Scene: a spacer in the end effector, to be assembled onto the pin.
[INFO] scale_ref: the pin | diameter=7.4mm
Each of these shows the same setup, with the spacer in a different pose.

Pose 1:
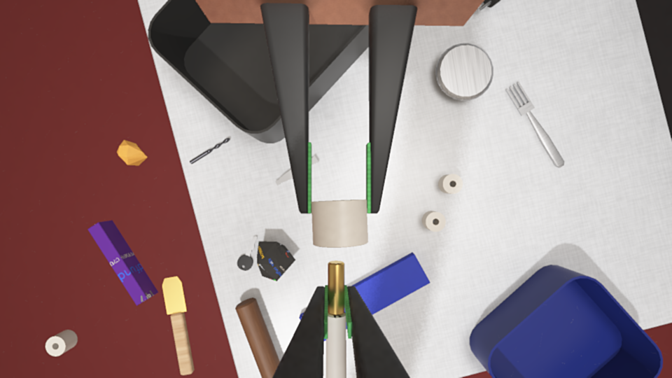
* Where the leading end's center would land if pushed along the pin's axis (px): (340, 264)

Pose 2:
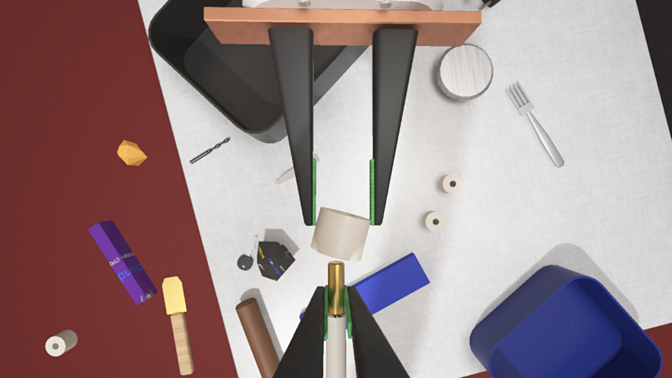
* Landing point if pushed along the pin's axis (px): (335, 260)

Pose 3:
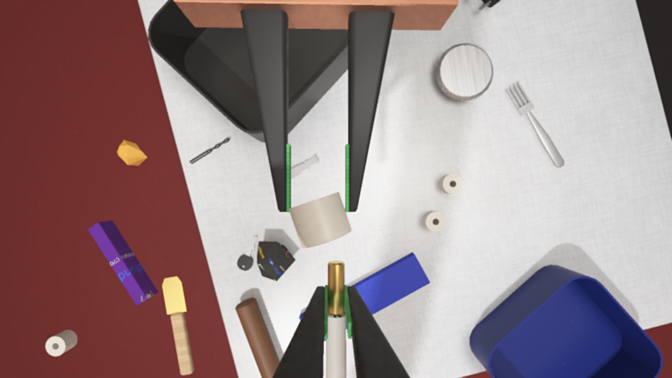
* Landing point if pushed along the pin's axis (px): (326, 261)
